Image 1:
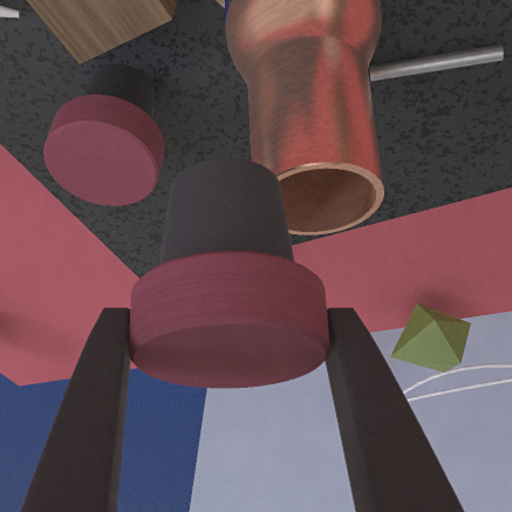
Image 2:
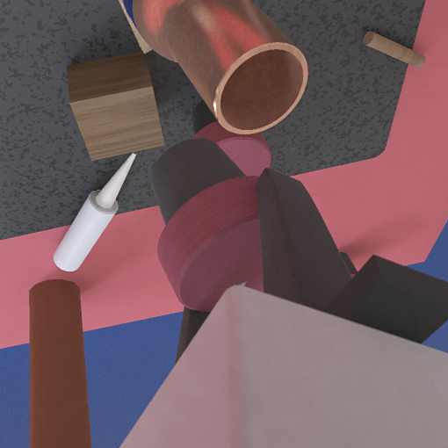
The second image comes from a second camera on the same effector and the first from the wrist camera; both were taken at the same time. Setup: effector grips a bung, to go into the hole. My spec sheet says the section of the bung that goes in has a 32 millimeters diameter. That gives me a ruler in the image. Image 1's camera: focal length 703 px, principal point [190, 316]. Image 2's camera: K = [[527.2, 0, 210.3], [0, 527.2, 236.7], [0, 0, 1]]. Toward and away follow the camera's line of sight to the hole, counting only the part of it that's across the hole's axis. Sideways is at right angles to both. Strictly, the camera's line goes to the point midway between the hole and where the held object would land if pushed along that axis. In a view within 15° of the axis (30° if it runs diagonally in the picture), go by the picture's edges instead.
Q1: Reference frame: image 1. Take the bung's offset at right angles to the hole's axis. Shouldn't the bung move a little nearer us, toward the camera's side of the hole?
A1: No
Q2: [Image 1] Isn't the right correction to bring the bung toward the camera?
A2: No
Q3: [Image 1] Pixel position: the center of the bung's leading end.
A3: [225, 190]
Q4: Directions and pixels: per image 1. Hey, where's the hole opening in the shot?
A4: [317, 202]
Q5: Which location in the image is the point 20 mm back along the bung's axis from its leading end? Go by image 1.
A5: [226, 262]
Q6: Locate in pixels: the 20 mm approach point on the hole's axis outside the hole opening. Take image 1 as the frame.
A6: [323, 264]
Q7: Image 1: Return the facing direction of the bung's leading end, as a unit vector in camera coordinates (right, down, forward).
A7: [0.00, -0.92, 0.39]
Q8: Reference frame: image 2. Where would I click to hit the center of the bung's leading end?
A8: [187, 170]
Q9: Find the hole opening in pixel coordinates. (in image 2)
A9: [262, 92]
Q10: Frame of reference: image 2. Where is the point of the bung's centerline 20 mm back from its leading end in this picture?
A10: [211, 210]
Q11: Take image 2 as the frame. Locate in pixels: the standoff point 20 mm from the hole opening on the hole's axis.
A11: [289, 125]
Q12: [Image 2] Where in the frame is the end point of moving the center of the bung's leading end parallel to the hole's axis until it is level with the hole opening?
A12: [174, 148]
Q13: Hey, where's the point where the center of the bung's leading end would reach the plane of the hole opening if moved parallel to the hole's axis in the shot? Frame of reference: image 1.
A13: [224, 150]
